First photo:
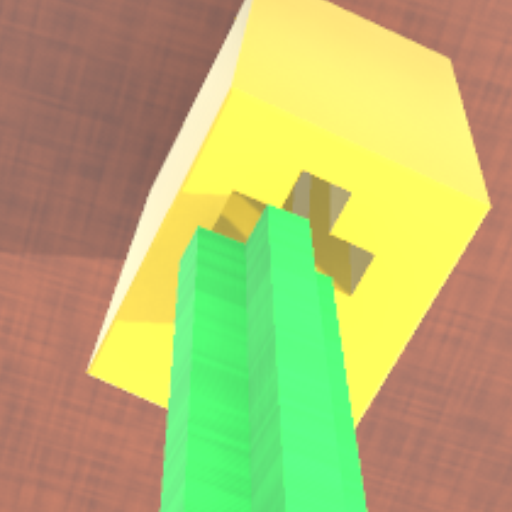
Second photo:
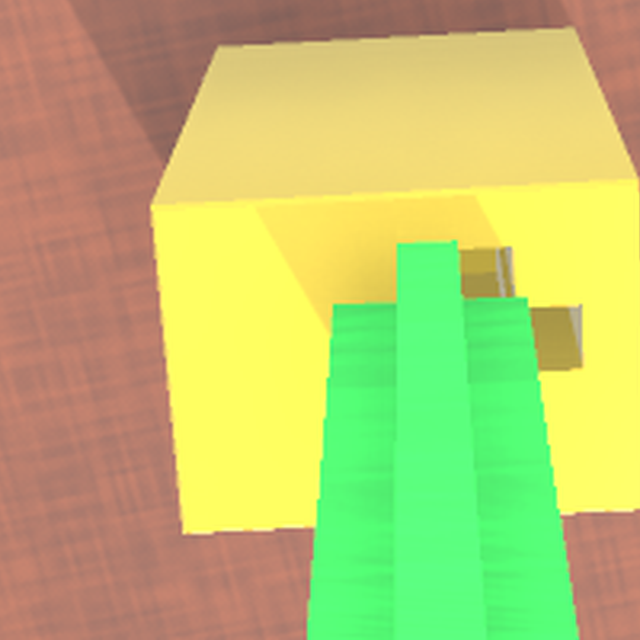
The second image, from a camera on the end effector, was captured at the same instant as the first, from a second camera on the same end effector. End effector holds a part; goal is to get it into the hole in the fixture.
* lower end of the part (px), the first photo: [256, 269]
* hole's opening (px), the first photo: [292, 243]
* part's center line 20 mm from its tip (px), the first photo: [260, 373]
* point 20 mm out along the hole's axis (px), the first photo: [285, 335]
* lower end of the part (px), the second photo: [431, 325]
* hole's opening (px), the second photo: [481, 342]
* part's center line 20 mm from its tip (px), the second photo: [436, 461]
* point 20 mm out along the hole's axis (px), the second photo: [494, 457]
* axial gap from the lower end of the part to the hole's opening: 1 mm
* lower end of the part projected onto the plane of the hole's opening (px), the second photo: [431, 319]
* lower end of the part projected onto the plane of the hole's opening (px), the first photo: [256, 263]

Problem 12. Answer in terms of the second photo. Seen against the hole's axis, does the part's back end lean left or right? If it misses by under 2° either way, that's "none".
none

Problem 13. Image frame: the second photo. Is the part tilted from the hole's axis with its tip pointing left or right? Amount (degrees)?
1° right

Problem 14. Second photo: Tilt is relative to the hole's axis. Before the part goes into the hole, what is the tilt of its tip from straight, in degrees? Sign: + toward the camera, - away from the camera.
+7°

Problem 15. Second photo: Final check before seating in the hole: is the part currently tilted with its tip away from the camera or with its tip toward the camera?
It is tilted with its tip 7° toward the camera.

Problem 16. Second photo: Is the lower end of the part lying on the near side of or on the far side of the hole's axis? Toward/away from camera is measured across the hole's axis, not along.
near side

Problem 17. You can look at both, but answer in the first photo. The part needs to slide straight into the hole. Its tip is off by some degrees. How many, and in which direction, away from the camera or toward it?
3 degrees, toward the camera.

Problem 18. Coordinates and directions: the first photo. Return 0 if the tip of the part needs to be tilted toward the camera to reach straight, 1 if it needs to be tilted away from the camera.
1
